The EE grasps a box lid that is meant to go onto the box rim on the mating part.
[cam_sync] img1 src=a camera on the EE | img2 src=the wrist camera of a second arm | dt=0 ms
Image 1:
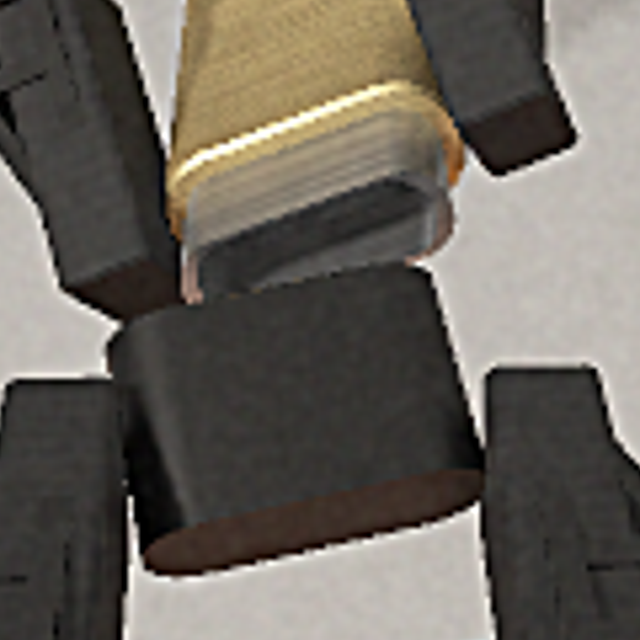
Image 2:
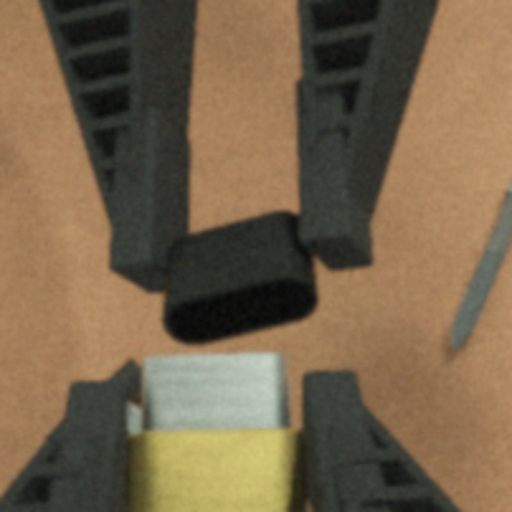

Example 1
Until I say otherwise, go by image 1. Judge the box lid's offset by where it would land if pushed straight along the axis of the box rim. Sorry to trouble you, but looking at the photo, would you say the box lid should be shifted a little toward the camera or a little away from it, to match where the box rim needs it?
toward

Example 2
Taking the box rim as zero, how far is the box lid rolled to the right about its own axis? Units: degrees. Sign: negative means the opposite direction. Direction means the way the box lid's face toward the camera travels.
18

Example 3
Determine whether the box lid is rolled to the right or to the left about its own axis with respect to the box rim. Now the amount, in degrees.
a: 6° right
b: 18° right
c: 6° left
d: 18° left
b

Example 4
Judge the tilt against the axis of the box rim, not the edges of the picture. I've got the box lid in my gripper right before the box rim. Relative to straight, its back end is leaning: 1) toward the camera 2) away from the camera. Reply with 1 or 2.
2

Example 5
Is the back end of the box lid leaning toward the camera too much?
No

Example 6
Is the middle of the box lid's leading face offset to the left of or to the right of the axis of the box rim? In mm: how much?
4.2 mm left

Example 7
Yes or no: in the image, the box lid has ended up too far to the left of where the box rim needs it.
Yes
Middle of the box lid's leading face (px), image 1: (270, 316)
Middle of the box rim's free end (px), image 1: (316, 250)
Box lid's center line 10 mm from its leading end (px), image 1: (295, 423)
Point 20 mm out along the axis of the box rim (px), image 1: (320, 377)
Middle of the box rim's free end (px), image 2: (215, 359)
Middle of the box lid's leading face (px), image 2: (239, 311)
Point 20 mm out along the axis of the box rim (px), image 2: (214, 251)
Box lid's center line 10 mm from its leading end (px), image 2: (239, 275)
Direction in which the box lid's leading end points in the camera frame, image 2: [0.01, 0.57, -0.82]
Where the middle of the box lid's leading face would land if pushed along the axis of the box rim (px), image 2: (240, 358)
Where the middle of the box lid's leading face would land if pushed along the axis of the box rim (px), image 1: (270, 265)

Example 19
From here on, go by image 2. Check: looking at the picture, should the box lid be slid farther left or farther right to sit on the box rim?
Farther left

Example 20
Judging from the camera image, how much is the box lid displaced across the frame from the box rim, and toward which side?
4.5 mm toward the right
